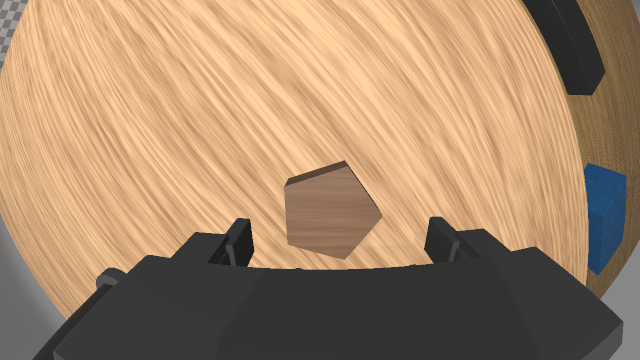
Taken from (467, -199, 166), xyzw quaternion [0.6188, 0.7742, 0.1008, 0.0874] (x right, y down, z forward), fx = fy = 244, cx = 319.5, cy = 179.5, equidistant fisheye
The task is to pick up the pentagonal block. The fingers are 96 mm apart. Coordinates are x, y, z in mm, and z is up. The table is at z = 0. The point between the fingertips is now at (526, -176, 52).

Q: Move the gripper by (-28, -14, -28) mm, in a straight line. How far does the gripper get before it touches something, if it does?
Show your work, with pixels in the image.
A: Path of the gripper's tip: (341, 237) to (327, 168)
Height above the table: 52 mm to 24 mm
Nothing is in the way.
Answer: All the way

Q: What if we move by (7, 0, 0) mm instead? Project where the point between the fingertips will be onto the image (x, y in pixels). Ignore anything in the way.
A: (338, 247)

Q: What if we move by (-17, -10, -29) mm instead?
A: (329, 186)
